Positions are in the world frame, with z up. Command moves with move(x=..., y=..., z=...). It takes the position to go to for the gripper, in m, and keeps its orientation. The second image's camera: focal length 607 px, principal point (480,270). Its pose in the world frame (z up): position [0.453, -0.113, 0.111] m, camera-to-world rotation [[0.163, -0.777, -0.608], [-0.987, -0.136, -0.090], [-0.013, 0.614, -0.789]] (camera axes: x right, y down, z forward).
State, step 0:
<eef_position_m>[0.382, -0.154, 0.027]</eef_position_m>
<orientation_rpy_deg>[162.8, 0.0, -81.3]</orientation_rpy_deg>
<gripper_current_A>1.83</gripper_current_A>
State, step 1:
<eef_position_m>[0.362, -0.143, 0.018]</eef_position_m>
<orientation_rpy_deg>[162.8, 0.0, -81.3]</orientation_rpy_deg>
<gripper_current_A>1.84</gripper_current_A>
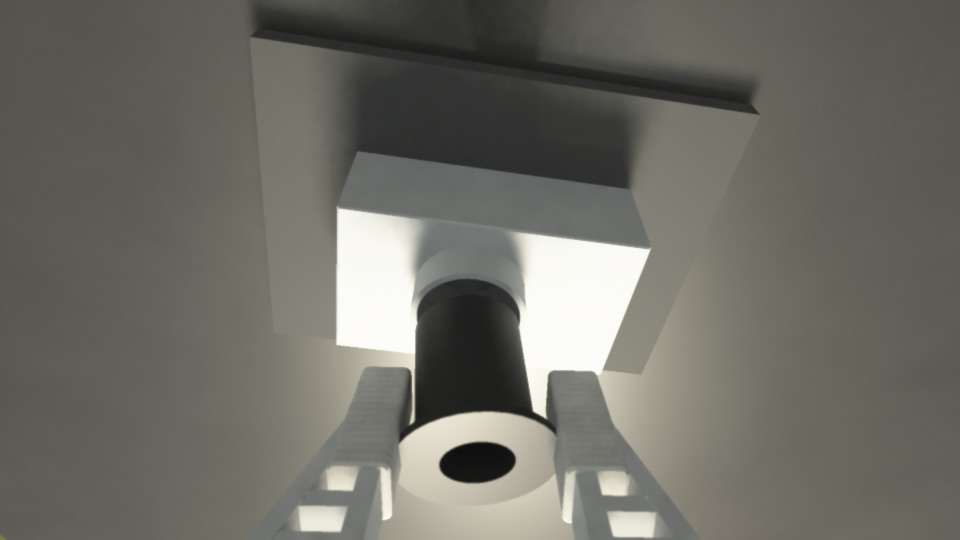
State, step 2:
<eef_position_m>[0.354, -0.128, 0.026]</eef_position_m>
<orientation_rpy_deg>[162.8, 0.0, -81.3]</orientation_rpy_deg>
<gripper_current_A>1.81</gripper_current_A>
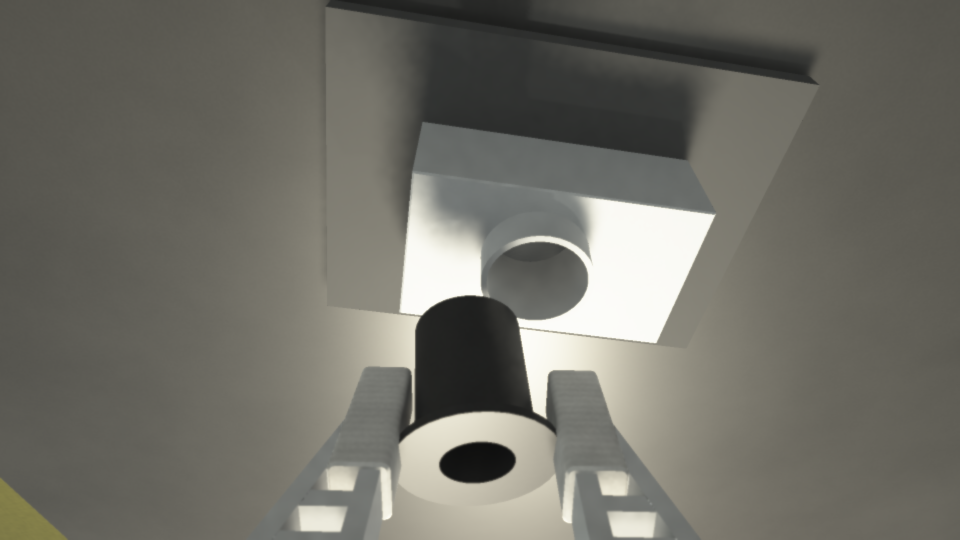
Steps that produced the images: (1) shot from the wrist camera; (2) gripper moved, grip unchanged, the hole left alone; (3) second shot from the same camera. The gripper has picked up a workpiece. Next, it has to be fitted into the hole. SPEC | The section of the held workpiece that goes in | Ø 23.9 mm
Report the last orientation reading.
[162.8, 0.0, -81.3]
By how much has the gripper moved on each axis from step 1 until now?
[-0.008, 0.015, 0.008]
